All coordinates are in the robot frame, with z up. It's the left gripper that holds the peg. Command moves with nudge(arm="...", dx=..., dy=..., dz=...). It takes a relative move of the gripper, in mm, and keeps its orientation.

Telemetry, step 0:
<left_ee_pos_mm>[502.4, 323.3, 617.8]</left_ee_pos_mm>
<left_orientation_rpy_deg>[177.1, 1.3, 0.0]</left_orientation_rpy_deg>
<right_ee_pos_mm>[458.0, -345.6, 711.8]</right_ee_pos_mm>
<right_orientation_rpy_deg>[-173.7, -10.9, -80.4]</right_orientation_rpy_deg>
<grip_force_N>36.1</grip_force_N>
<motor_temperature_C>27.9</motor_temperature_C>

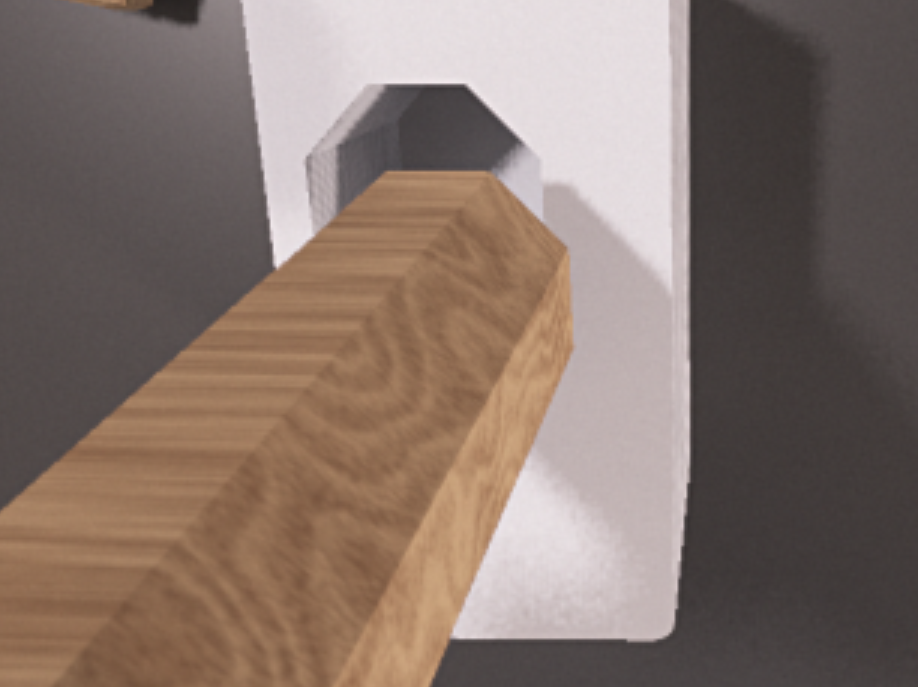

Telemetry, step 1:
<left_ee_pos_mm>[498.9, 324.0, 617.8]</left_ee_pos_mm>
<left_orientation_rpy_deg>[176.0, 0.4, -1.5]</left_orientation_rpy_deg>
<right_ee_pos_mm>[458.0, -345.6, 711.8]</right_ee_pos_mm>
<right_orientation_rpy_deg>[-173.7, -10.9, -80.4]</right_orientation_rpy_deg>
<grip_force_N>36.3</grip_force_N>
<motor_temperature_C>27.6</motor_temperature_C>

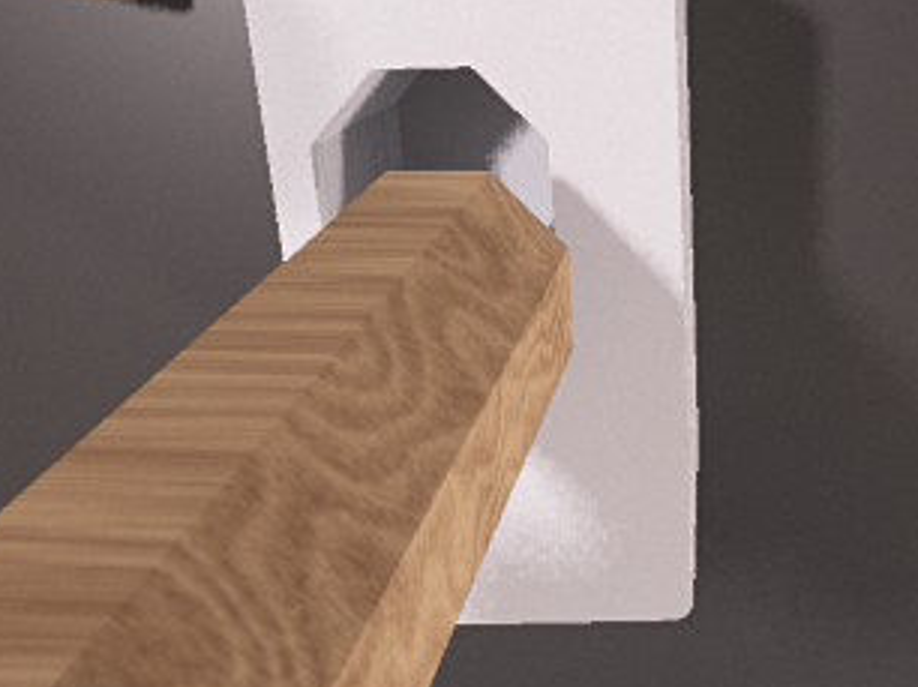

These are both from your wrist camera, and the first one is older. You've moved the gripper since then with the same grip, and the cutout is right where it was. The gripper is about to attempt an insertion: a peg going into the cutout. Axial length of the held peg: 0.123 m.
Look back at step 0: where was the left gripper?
[502.4, 323.3, 617.8]
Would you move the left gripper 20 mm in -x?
nudge(arm="left", dx=-20.0, dy=0.0, dz=0.0)
